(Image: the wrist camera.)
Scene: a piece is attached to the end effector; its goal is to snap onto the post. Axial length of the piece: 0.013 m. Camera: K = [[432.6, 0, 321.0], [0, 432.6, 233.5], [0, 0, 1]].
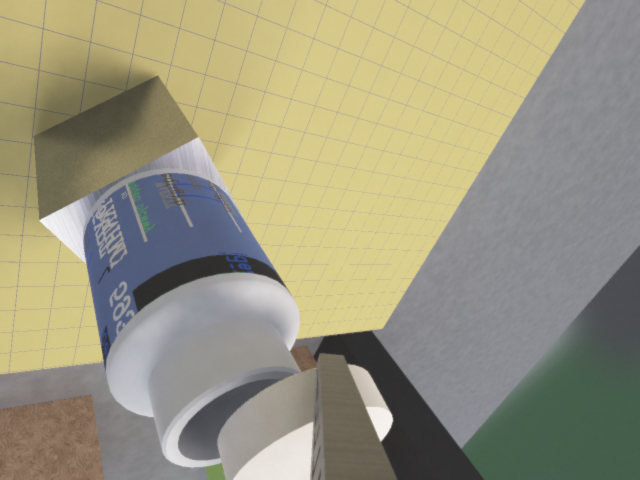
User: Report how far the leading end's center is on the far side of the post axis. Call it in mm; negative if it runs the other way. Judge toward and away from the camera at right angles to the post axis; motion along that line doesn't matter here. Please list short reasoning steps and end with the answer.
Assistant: Leading end at x=298, y=414, post at x=240, y=420
Gap along the axis ≈ 4.1 mm
Pushed straight on, it lands at x=292, y=402
Its miss has a component of 9.3 px away from the camera
Scale that way ≈ 1.61 px/mm
Offset = 9.3 / 1.61 = 5.8 mm
Answer: 5.8

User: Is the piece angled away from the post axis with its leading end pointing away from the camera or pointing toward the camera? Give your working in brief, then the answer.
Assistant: If it were straight, the piece would be seen about 66° from end-on
It's seen about 67° from end-on
Its back end leans 67 - 66 = 1° away from the camera, so its leading end points toward the camera
Answer: Toward

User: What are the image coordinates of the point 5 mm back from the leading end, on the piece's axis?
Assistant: x=304, y=430

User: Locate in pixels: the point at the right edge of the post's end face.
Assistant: x=304, y=385

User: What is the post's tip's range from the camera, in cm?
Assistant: 13.5 cm

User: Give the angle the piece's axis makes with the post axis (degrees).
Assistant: 6
